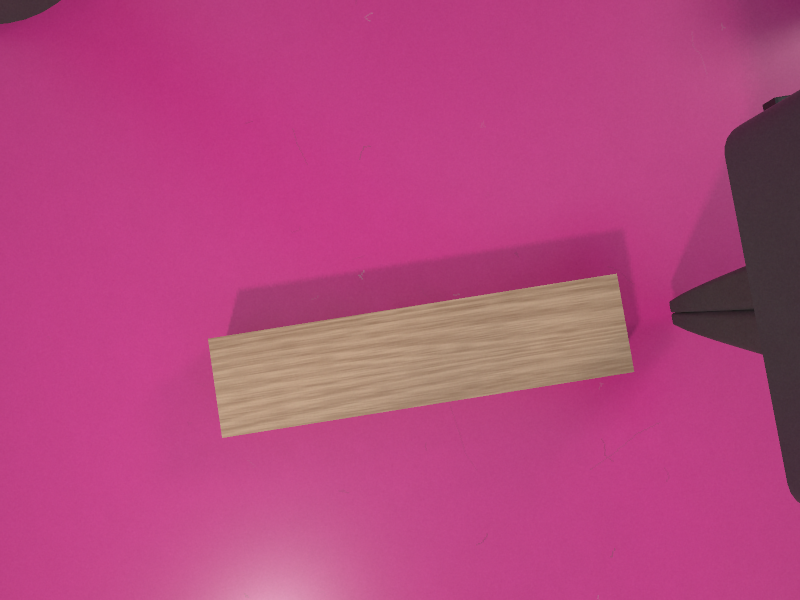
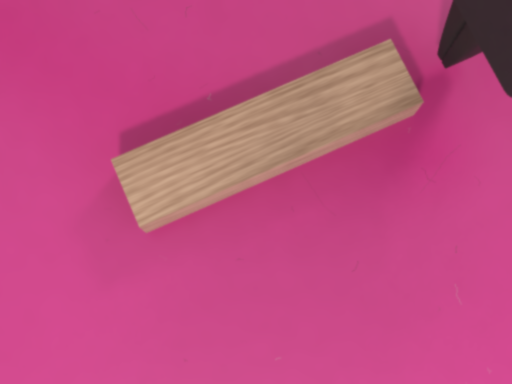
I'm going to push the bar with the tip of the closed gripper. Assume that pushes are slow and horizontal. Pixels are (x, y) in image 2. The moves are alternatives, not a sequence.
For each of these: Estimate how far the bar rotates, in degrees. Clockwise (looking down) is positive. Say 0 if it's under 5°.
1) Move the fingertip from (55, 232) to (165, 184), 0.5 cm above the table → 0
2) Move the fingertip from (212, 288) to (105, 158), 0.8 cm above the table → 26
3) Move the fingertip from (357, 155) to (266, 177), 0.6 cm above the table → 0
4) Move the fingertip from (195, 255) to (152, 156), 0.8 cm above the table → 24
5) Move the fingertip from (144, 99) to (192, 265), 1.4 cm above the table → -39
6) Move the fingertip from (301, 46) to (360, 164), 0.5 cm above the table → 37
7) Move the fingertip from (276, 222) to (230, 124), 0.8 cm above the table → 26
